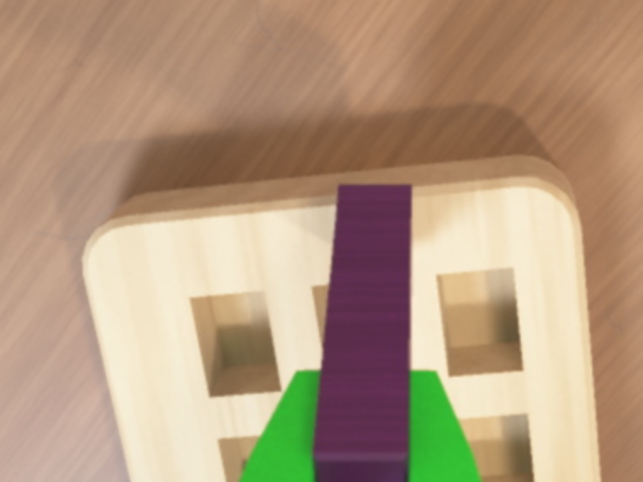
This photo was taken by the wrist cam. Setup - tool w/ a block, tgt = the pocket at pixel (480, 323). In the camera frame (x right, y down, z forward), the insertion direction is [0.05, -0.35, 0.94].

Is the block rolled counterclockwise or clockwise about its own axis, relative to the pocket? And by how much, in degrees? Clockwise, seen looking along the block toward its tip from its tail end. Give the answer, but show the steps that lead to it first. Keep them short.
Across its tip, its midline runs from x=344, y=226 to x=408, y=226
Matched to the pocket, that would run from x=345, y=230 to x=408, y=223
So it's rolled about 7° clockwise
Answer: 7° clockwise
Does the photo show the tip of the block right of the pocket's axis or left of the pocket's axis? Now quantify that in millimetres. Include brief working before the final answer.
Tip at x=376, y=226, pocket at x=480, y=323
Gap along the axis ≈ 5.9 mm
Pushed straight in, it lands at x=380, y=214
Its miss has a component of 114.1 px left
Scale that way ≈ 6.89 px/mm
Offset = 114.1 / 6.89 = 16.6 mm
Answer: 16.6 mm left
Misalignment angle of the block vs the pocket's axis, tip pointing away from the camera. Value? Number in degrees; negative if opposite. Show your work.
If it were straight, the block would be seen about 18° from end-on
It's seen about 37° from end-on
Its tail end leans 37 - 18 = 19° away from the camera, so its tip points towards the camera
Answer: -19
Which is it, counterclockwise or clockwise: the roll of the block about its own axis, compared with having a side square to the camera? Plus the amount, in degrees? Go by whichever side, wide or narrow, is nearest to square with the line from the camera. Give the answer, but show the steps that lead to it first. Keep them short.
Across its tip, its midline runs from x=344, y=226 to x=408, y=226
Square to the camera, that would run from x=344, y=225 to x=408, y=228
So it's rolled about 4° counterclockwise
Answer: 4° counterclockwise
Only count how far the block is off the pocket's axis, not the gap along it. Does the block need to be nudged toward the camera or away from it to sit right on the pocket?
Away from it
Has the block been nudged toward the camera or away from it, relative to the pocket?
Toward it
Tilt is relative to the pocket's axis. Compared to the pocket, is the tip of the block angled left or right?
Left.
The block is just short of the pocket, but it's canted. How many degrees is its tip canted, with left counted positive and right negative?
+5°
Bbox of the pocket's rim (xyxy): [435, 267, 524, 377]
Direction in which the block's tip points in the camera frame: [0.00, -0.63, 0.77]
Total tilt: 19°
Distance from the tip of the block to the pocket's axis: 22.0 mm
